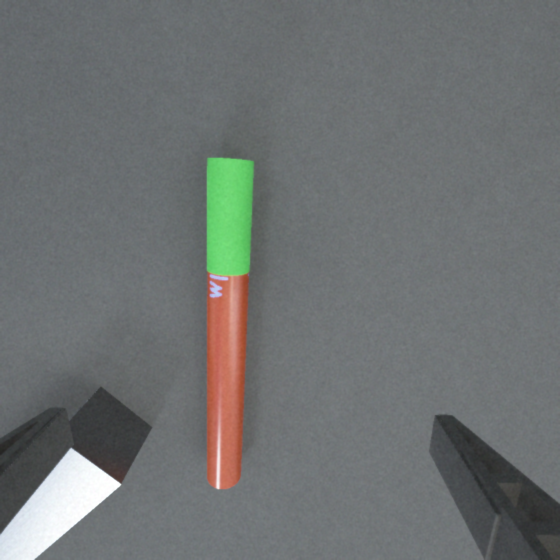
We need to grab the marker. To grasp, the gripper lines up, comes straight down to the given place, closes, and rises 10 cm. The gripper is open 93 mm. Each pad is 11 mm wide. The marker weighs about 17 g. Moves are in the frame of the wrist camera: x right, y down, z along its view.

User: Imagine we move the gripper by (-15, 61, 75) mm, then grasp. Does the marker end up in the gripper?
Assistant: No
